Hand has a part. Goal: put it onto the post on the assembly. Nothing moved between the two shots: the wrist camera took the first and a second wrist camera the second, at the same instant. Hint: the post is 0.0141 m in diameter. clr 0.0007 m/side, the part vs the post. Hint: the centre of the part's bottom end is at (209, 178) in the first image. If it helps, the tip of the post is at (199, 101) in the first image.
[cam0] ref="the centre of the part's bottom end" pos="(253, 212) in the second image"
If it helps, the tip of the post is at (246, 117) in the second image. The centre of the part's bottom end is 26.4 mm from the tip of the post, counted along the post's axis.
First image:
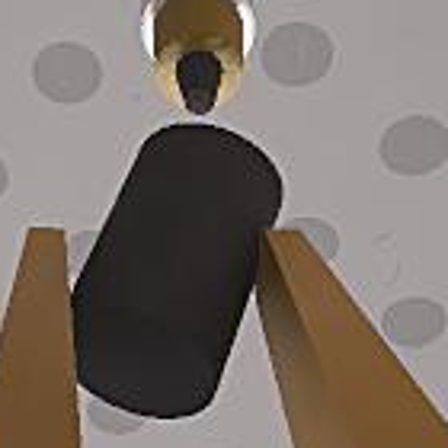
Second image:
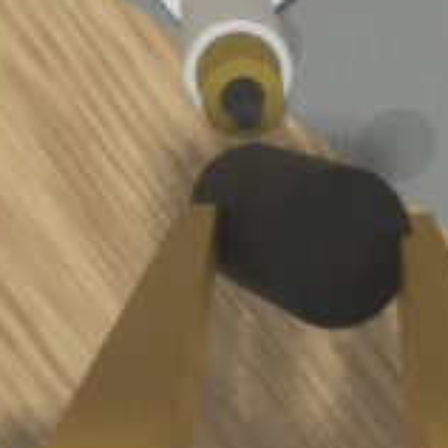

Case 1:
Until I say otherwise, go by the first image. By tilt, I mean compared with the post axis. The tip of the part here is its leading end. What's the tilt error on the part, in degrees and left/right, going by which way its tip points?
17.4° right

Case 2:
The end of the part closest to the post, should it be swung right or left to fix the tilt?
It should be swung left.

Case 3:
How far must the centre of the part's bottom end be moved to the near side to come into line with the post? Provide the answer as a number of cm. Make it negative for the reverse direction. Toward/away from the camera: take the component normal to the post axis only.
-0.42

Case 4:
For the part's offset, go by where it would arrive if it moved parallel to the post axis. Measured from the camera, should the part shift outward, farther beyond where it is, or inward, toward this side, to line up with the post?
Outward

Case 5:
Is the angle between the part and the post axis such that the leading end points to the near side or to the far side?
near side
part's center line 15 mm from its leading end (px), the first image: (172, 269)
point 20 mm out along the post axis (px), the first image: (201, 179)
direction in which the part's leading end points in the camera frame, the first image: [0.36, -0.65, 0.67]
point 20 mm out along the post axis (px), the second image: (255, 163)
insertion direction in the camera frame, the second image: [-0.08, -0.15, 0.99]
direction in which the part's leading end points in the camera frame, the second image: [-0.36, 0.08, 0.93]
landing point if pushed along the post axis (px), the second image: (241, 145)
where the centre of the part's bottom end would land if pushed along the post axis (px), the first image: (206, 75)

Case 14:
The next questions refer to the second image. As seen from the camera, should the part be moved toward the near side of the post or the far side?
near

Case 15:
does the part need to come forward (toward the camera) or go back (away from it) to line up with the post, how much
forward, 4.1 mm
